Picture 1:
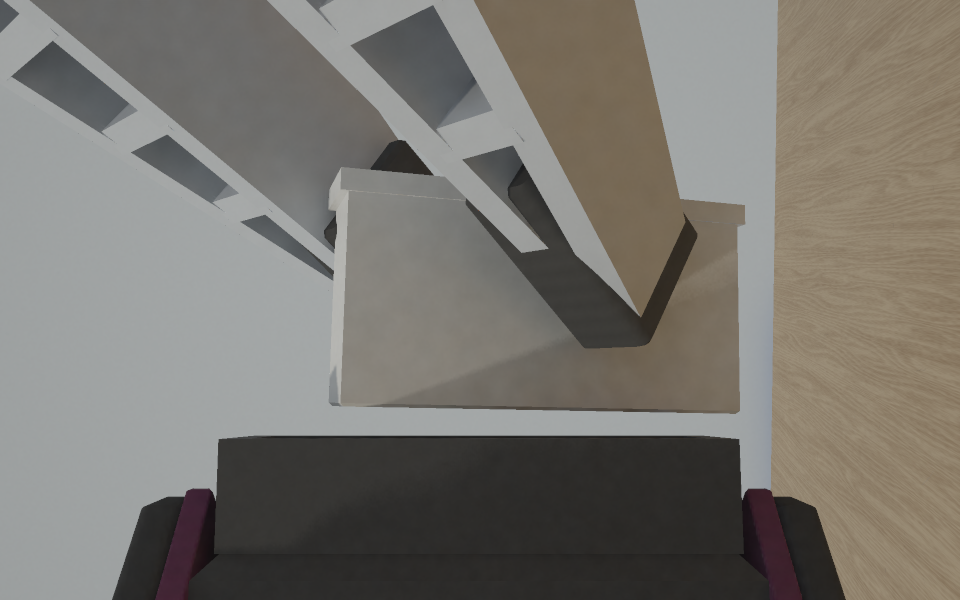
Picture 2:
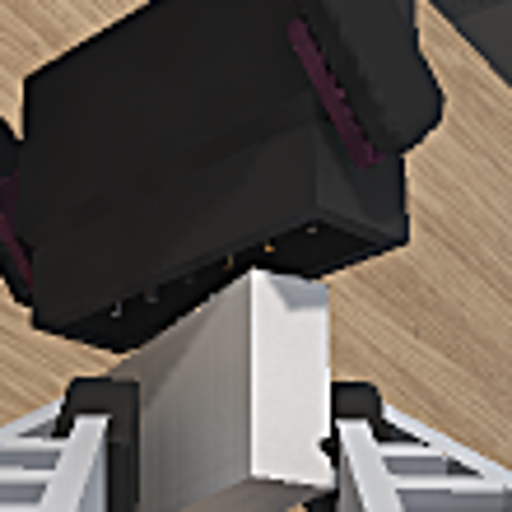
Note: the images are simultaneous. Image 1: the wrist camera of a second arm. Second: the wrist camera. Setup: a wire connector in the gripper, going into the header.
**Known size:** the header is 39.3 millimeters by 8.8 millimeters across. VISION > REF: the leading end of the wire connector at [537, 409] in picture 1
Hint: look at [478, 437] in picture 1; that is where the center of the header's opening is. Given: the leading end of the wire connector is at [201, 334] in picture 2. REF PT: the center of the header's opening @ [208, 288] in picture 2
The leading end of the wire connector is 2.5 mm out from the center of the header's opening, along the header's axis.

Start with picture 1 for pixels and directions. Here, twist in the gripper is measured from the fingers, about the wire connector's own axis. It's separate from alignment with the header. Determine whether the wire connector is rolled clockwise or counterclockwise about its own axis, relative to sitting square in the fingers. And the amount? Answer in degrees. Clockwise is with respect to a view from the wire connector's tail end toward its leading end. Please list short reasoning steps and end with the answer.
Across its leading end, its midline runs from [334, 406] to [716, 413]
Square in the fingers, that would run from [373, 407] to [657, 411]
So it's rolled about 27° clockwise
=> clockwise, 27°
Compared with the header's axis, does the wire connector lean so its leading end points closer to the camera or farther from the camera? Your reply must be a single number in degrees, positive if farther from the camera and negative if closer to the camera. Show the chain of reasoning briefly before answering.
Leading end at [537, 409]
10 mm back along its center line: [538, 306]
If it were straight, that would be at [536, 306]
The difference has a component of 0.1 px closer to the camera
At about 1.28 px/mm, that's 0.1 / 1.28 = 0.1 mm
Its tail end leans asin(0.1 / 10) = 1° that way, so its leading end points farther from the camera
=> 1
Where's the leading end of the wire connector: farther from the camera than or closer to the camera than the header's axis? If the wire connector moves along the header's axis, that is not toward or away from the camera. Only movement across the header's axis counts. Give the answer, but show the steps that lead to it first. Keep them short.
Picture 1: leading end at [537, 409], header at [478, 437]
Picture 2: leading end at [201, 334], header at [208, 288]
Let g be the gap along the axis, d the offset away from picture 1's camera, and s the offset to the right in picture 1
s ≈ 5.5 mm
In picture 1 it looks 2.6 mm out along the axis: 1.0 g + 0.03 d = 2.6
In picture 2 it looks -0.7 mm across the axis (right is positive): 0.71 d - 0.71 s = -0.7
Solving: g = 2.5 mm, d = 4.5 mm
=> farther
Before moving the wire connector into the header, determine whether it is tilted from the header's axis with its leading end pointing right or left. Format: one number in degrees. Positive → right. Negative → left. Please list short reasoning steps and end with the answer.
Leading end at [537, 409]
10 mm back along its center line: [538, 306]
If it were straight, that would be at [536, 306]
The difference has a component of 2.1 px right
At about 10.25 px/mm, that's 2.1 / 10.25 = 0.2 mm
Its tail end leans asin(0.2 / 10) = 1° that way, so its leading end points left
=> -1
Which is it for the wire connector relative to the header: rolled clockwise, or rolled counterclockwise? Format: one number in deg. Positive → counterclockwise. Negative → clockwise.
16
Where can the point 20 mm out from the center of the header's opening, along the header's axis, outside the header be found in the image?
[478, 221]
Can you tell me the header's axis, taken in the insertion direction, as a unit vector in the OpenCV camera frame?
[0.00, 0.99, -0.13]
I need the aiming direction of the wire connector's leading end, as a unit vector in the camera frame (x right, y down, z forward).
[-0.02, 0.99, -0.12]
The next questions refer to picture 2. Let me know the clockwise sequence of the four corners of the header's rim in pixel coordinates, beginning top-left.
[58, 327], [316, 218], [378, 243], [118, 346]
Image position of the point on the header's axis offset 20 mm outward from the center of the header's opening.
[209, 475]
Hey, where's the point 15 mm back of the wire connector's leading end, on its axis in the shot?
[198, 470]
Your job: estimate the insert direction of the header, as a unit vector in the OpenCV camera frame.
[0.00, -0.91, 0.41]
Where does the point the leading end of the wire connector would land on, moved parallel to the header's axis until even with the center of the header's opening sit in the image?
[201, 313]
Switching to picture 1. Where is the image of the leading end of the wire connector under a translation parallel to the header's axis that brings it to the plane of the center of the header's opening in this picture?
[537, 435]
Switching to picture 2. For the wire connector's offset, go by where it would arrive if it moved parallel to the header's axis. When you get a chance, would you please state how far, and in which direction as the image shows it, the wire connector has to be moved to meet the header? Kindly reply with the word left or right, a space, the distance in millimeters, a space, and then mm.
right 0.7 mm
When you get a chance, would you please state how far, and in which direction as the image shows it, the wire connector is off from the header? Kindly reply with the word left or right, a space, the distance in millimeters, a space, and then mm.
left 0.7 mm
